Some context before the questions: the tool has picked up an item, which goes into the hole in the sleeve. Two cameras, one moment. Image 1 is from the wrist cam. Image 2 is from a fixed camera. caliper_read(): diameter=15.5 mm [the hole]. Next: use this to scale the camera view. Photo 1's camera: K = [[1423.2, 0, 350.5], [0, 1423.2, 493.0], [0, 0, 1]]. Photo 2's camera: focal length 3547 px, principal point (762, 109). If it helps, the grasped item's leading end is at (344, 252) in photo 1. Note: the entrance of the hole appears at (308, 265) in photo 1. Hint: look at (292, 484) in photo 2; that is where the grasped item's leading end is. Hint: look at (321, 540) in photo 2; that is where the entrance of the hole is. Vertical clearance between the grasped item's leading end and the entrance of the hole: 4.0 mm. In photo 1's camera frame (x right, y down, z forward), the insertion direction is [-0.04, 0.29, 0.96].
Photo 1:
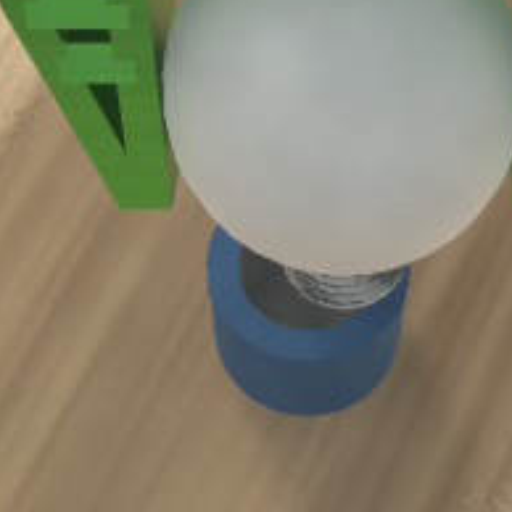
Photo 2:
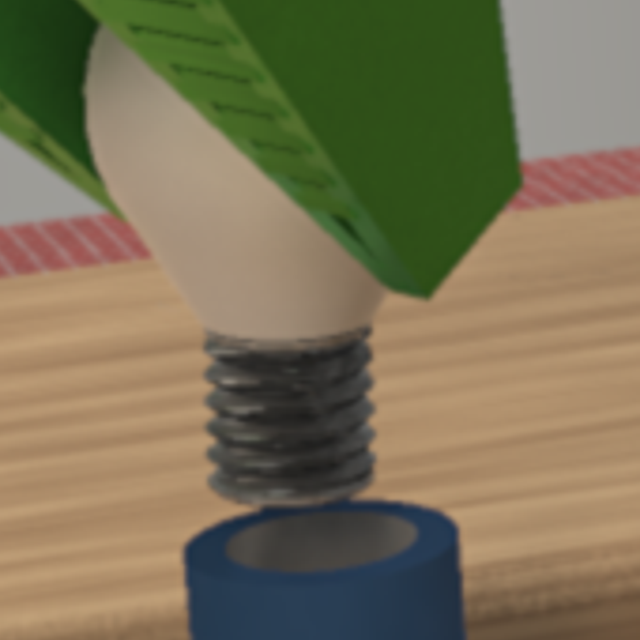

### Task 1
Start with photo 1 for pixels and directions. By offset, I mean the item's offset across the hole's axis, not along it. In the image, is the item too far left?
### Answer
No

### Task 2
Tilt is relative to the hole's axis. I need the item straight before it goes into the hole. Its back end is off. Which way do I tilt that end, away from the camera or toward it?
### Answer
Away from the camera.

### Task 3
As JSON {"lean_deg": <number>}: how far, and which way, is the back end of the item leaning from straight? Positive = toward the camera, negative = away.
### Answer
{"lean_deg": 2}

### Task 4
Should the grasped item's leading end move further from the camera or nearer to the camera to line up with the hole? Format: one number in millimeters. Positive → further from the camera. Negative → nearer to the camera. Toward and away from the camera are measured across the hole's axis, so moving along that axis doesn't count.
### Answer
0

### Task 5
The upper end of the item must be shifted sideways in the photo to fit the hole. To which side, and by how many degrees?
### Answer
Right, 2°
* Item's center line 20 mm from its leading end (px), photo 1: (344, 161)
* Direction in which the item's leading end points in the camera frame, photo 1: [0.00, 0.26, 0.97]
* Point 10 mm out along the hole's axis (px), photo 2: (312, 421)
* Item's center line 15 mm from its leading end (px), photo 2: (287, 305)
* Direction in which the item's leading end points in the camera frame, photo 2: [0.00, 0.98, 0.20]
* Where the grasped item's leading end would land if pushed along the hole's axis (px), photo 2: (295, 530)
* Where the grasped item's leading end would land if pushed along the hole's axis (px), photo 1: (343, 269)
